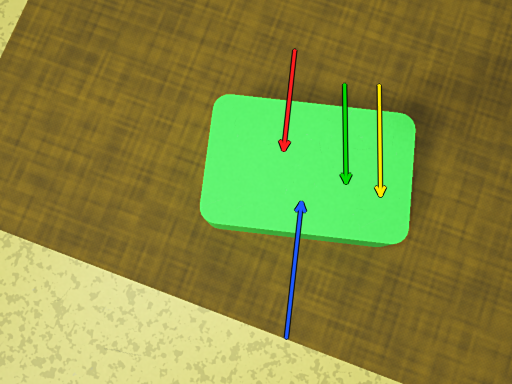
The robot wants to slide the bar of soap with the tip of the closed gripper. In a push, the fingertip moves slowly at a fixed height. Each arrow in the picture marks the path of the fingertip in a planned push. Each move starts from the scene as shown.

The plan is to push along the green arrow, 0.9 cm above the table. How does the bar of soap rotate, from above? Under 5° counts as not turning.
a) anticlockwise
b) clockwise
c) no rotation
b

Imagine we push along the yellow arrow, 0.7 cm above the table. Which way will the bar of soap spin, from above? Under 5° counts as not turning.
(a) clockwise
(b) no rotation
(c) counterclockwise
a
